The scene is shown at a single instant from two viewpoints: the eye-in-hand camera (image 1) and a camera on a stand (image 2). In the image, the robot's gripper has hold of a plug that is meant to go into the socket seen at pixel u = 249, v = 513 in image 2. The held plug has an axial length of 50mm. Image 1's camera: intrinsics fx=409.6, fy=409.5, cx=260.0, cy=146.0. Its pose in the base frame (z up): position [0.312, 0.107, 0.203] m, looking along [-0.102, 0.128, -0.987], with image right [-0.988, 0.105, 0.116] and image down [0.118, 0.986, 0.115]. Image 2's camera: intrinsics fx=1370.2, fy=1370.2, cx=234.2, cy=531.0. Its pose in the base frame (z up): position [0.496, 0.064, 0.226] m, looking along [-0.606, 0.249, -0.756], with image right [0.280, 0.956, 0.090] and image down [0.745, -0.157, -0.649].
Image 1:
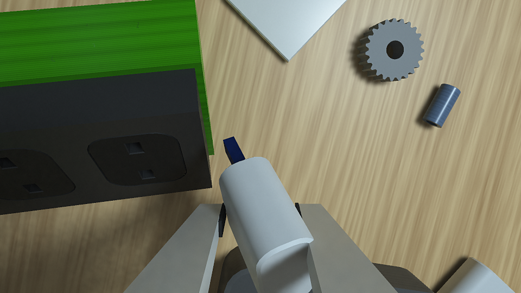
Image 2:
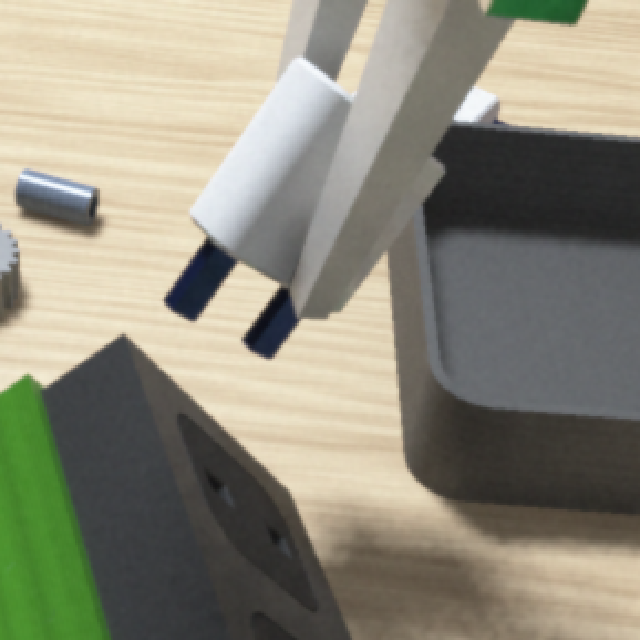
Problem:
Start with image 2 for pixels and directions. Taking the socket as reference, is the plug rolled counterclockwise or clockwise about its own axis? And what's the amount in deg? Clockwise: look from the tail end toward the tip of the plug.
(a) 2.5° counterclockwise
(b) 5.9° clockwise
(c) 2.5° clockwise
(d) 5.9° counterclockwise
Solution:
a
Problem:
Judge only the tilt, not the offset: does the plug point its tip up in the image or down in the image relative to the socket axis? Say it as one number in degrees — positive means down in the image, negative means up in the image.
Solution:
19.8
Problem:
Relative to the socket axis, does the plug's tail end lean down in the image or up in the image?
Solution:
Up
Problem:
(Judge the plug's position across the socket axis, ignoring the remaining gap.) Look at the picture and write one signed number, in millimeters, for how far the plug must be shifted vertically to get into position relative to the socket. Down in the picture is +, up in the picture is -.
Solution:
+31.5 mm
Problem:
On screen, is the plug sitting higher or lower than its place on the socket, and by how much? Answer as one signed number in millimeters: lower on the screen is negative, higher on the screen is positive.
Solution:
+31.5 mm
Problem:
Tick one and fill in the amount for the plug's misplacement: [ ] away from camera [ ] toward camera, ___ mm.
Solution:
Away from camera, 18.1 mm
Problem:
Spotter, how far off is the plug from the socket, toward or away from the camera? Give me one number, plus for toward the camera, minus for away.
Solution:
-18.1 mm
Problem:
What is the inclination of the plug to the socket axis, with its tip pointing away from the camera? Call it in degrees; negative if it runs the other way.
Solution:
1.9
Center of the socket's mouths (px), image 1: (141, 162)
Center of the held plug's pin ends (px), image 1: (233, 163)
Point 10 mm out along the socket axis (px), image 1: (141, 185)
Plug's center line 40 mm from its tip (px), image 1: (276, 251)
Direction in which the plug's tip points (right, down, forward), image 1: [-0.38, -0.65, 0.66]
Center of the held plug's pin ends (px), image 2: (217, 333)
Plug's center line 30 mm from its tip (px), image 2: (310, 202)
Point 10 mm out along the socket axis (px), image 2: (294, 485)
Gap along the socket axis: 9.8 mm
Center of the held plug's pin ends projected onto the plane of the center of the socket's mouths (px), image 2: (176, 360)
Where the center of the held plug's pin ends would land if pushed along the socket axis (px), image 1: (230, 141)
